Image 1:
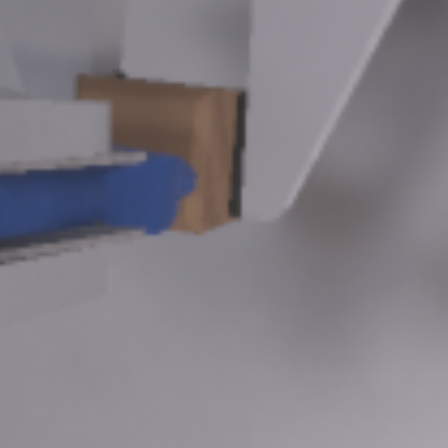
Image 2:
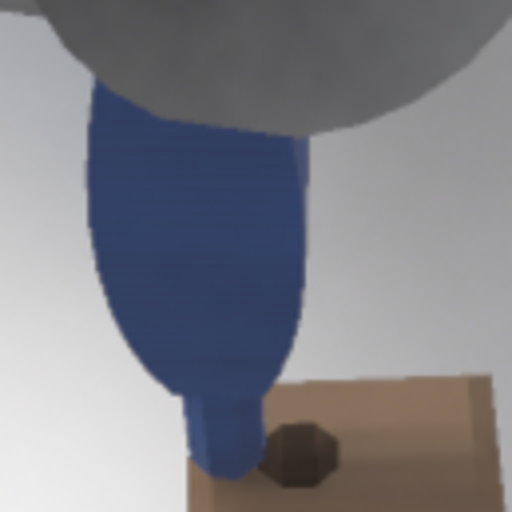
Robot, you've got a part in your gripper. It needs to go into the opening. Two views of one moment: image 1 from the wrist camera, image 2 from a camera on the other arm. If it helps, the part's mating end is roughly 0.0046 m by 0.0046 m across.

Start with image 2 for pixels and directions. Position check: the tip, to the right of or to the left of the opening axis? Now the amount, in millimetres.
4.3 mm left

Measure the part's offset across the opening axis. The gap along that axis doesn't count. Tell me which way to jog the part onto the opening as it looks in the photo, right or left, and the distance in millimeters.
Right, 4.3 millimeters

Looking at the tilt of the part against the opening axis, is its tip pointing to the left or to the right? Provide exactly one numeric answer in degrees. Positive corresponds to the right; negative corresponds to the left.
-2

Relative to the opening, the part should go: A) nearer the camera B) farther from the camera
A

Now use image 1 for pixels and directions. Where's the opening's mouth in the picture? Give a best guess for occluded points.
(150, 172)

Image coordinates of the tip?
(181, 179)

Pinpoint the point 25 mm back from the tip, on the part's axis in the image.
(111, 188)

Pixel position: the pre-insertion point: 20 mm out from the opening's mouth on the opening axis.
(97, 181)

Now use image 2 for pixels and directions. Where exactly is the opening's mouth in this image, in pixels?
(298, 454)

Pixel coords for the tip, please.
(227, 451)

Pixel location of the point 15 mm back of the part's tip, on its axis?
(212, 282)

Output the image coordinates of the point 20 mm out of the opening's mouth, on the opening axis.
(280, 213)

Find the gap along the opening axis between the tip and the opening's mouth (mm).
0.2

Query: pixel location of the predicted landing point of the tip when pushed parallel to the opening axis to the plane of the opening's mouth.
(228, 454)

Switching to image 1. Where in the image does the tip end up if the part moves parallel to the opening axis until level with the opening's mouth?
(181, 179)

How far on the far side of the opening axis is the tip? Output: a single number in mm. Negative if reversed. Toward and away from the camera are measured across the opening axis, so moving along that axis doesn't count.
-4.1

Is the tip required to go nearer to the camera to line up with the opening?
No
